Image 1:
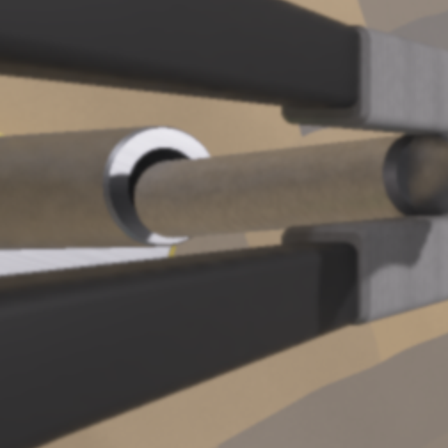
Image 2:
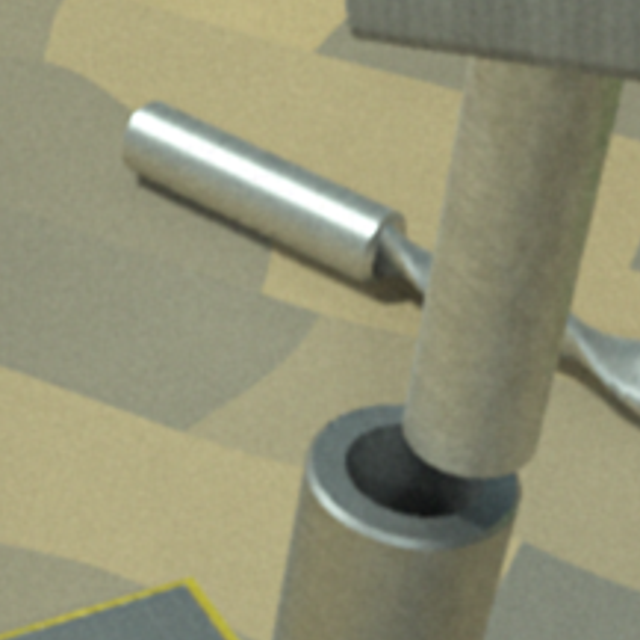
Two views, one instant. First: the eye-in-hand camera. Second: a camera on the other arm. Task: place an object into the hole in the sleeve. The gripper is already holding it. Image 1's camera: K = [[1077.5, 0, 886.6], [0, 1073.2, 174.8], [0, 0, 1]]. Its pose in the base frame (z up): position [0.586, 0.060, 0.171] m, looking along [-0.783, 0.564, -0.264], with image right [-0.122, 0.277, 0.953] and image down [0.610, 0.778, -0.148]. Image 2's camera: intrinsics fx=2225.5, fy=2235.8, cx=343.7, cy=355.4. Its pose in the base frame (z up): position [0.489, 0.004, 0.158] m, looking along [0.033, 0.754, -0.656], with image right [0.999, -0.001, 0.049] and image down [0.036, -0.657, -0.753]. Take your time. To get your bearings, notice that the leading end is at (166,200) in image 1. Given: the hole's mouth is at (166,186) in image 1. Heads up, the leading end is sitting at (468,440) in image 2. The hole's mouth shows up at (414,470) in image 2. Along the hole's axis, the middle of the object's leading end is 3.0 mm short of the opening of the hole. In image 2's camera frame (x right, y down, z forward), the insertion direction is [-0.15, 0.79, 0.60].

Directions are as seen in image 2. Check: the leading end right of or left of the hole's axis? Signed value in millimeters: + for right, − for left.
+2.9
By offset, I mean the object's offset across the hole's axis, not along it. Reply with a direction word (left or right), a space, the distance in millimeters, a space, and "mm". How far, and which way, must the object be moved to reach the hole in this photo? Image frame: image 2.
left 2.9 mm
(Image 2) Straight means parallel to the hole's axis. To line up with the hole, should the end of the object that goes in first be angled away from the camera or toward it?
toward
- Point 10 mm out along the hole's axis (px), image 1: (231,183)
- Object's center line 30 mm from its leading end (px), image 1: (378,179)
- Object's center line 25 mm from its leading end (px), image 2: (536,115)
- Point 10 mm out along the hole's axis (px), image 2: (442,348)
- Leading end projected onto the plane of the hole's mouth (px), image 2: (459,476)
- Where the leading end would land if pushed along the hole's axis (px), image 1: (146,201)
